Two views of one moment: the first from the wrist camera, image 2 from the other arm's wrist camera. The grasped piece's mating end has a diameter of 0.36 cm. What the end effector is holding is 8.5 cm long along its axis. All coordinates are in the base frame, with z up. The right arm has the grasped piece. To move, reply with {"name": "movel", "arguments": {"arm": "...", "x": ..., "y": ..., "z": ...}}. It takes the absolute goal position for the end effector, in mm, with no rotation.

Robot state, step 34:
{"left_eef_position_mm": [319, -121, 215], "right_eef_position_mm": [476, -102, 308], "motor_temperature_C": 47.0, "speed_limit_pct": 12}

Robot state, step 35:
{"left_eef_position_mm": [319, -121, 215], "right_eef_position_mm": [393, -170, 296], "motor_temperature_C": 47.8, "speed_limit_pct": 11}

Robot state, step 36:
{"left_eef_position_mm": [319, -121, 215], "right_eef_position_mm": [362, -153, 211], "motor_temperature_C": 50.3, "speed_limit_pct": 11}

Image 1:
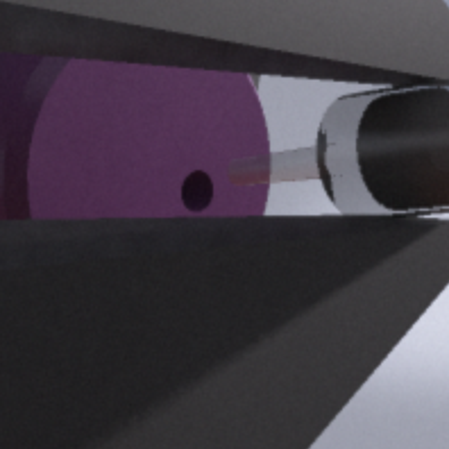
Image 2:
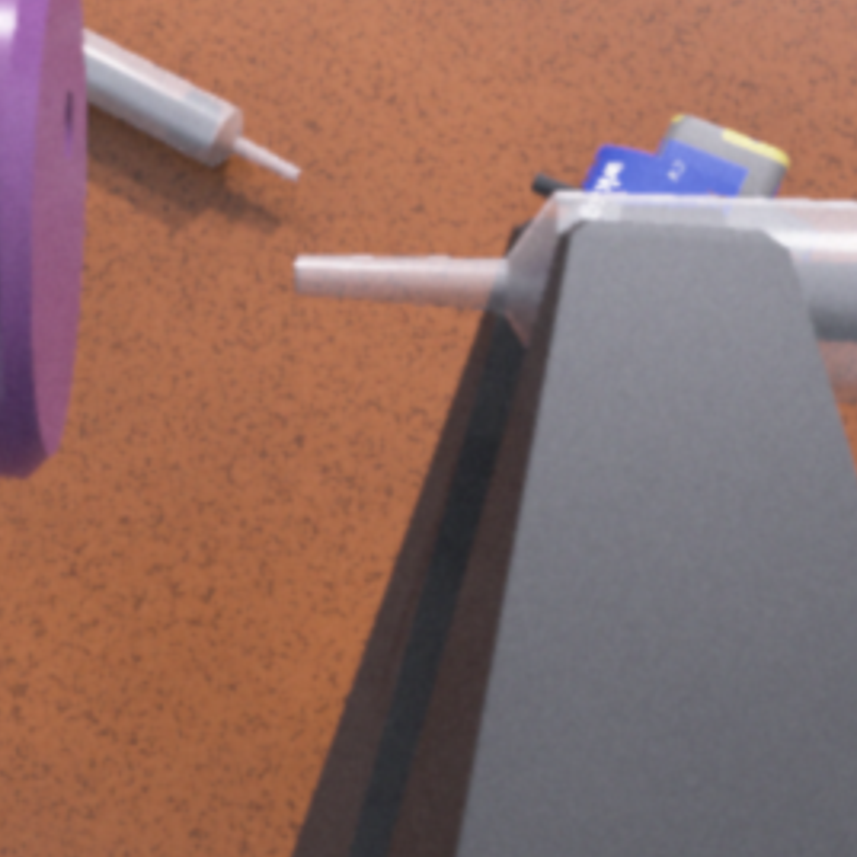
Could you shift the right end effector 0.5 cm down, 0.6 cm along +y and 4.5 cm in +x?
{"name": "movel", "arguments": {"arm": "right", "x": 407, "y": -147, "z": 206}}

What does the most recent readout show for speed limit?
11%
